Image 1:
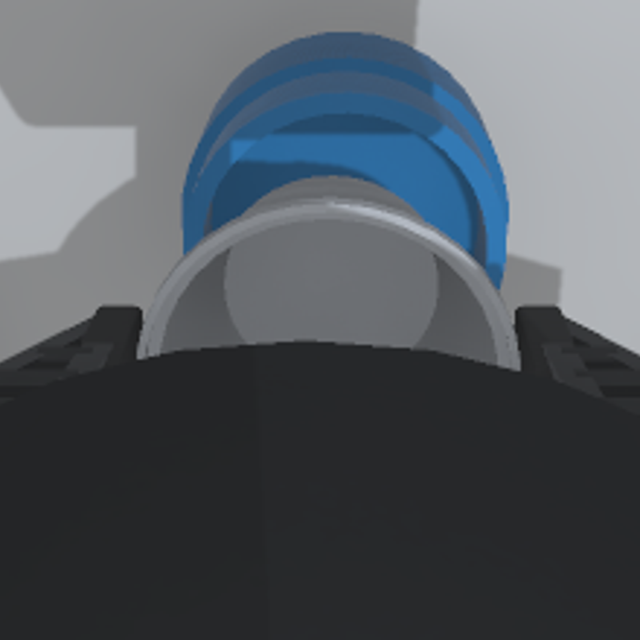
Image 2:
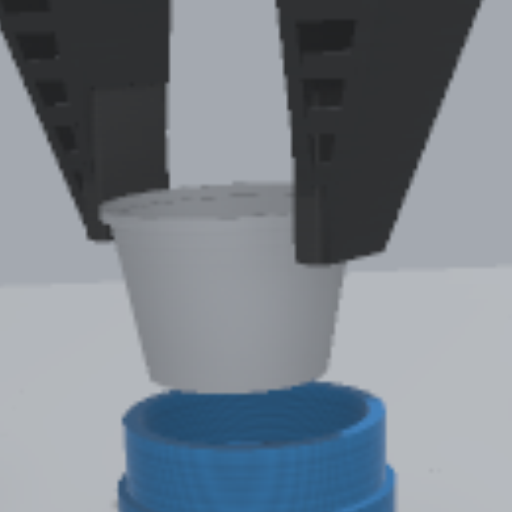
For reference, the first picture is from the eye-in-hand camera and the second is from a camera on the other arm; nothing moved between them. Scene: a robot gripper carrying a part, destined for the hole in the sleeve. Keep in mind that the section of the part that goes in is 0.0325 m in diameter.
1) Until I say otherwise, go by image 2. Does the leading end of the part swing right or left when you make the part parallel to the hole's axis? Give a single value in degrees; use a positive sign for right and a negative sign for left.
0
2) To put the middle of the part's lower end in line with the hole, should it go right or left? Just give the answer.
Right
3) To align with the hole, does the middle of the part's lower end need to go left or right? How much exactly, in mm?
Right, 2.5 mm
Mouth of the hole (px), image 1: (344, 254)
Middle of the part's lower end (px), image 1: (331, 285)
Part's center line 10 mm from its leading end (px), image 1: (330, 315)
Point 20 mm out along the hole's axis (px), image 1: (344, 311)
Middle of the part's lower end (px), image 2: (238, 370)
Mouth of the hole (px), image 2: (253, 411)
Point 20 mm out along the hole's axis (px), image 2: (249, 301)
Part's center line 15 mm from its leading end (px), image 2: (234, 287)
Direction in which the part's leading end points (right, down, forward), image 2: [0.05, 0.91, 0.40]
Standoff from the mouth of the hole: 7.7 mm
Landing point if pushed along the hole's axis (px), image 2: (239, 411)
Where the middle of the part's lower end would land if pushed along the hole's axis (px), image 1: (332, 264)
